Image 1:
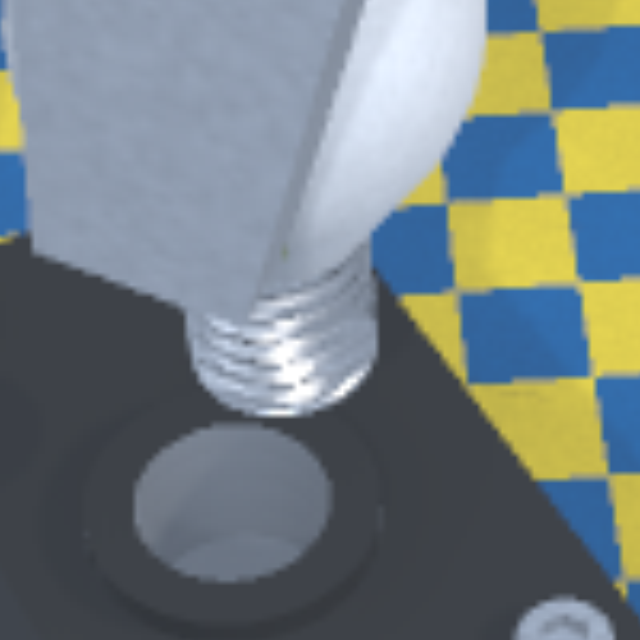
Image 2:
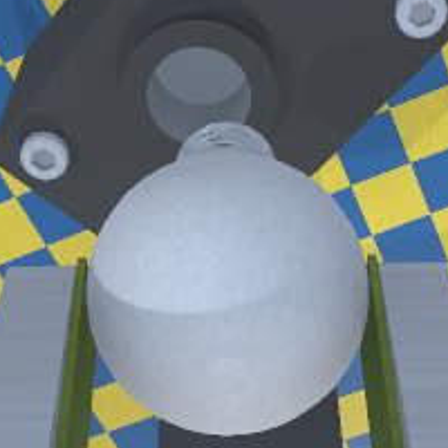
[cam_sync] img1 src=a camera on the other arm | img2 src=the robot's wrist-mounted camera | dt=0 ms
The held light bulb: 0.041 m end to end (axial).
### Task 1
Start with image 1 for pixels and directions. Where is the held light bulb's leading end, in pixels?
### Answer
(284, 349)
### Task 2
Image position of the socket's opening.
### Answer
(231, 501)
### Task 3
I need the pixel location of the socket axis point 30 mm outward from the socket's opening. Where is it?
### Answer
(196, 178)
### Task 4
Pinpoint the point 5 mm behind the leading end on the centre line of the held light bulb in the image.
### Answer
(278, 294)
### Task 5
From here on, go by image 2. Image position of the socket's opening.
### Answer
(199, 97)
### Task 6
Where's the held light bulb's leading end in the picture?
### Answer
(226, 167)
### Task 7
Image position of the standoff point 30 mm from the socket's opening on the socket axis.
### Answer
(191, 221)
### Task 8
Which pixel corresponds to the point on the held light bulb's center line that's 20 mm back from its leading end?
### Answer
(227, 254)
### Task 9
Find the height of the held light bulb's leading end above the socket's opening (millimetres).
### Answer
12
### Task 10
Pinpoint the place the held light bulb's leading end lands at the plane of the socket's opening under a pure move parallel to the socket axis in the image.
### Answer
(226, 120)
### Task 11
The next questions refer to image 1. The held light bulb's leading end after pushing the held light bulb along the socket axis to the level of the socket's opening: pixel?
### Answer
(295, 473)
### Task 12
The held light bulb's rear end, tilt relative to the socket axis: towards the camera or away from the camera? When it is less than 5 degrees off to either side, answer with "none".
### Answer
none
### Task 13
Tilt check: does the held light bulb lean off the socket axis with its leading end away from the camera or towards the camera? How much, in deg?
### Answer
1.5 degrees towards
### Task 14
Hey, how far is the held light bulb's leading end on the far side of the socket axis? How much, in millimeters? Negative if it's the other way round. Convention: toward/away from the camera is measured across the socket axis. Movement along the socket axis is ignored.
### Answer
2
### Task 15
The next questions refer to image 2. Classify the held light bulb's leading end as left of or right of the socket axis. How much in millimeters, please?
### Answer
4 mm right
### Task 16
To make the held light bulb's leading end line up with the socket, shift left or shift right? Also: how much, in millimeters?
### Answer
4 mm left
